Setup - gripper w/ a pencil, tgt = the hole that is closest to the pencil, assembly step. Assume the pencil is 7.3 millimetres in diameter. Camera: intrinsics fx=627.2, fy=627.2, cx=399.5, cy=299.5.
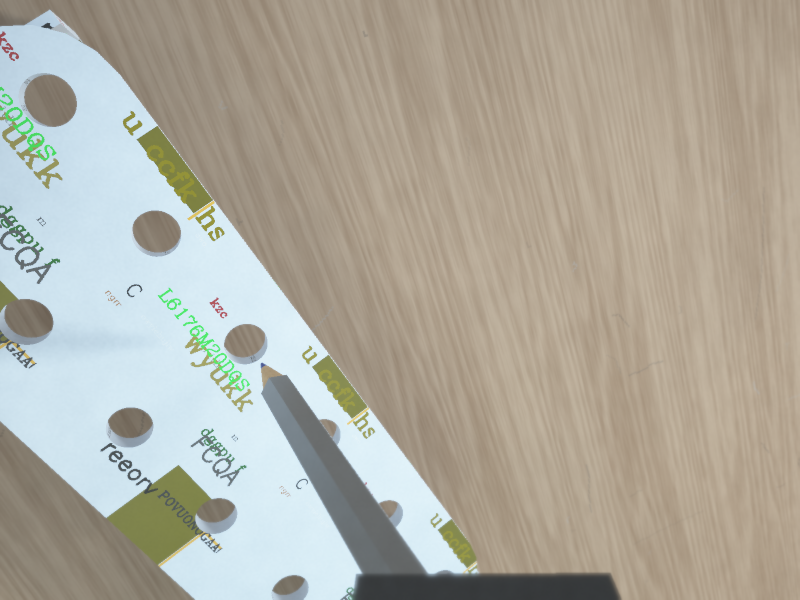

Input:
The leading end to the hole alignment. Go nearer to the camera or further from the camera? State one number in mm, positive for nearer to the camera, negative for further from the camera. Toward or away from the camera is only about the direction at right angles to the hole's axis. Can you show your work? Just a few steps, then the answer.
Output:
Leading end at [262, 364], hole at [246, 344]
Gap along the axis ≈ 14.7 mm
Pushed straight in, it lands at [254, 343]
Its miss has a component of 2.0 px further from the camera
Scale that way ≈ 3.8 px/mm
Offset = 2.0 / 3.8 = 0.5 mm
So: 0.5
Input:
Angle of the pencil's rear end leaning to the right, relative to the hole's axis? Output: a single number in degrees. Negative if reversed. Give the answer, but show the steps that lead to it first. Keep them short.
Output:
Leading end at [262, 364]
50 mm back along its center line: [329, 470]
If it were straight, that would be at [302, 477]
The difference has a component of 27.9 px to the right
At about 6.58 px/mm, that's 27.9 / 6.58 = 4.2 mm
Its rear end leans asin(4.2 / 50) = 5° that way, so its leading end points to the left
So: 5
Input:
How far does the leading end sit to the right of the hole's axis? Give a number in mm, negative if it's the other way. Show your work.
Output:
Leading end at [262, 364], hole at [246, 344]
Gap along the axis ≈ 14.7 mm
Pushed straight in, it lands at [254, 343]
Its miss has a component of 8.3 px to the right
Scale that way ≈ 4.16 px/mm
Offset = 8.3 / 4.16 = 2.0 mm
So: 2.0
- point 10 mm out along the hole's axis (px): [250, 358]
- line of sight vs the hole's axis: 20°
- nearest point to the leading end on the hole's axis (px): [252, 365]
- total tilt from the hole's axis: 5°
